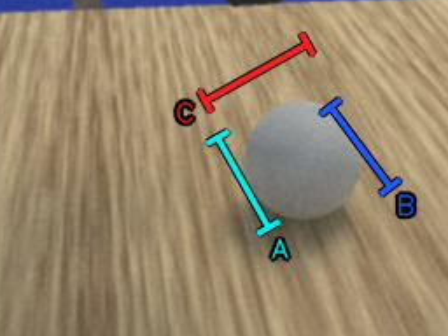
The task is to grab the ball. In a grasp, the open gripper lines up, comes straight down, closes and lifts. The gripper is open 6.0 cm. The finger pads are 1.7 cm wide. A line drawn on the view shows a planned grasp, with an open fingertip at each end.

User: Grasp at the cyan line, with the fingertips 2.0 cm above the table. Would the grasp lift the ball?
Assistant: No
